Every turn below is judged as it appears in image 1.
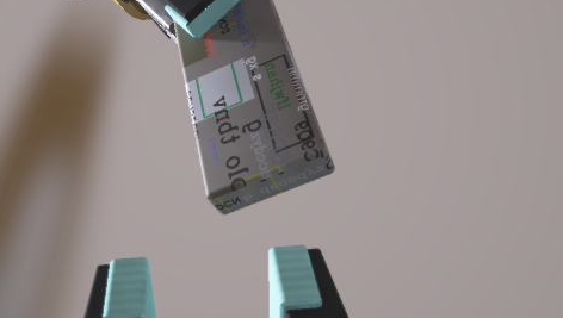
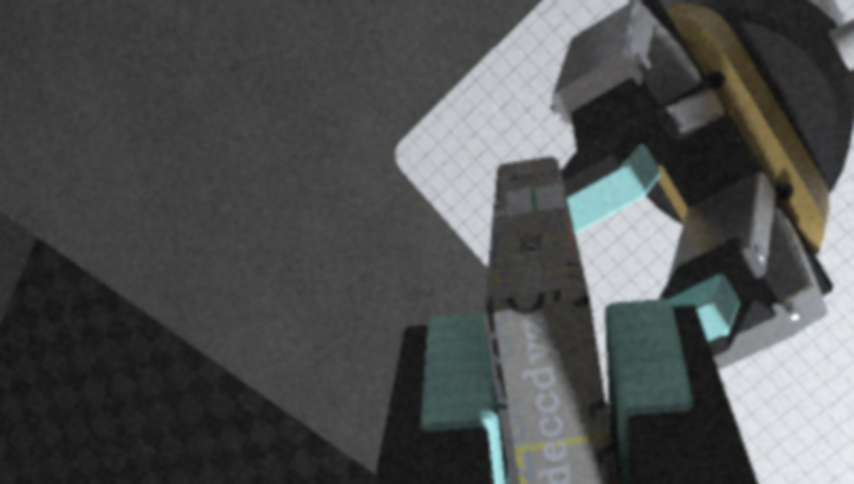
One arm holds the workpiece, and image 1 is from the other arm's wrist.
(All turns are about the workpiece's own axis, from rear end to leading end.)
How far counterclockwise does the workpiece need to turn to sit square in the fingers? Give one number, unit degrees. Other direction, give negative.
4.6

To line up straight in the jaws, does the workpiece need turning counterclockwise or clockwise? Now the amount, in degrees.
4.6 deg counterclockwise
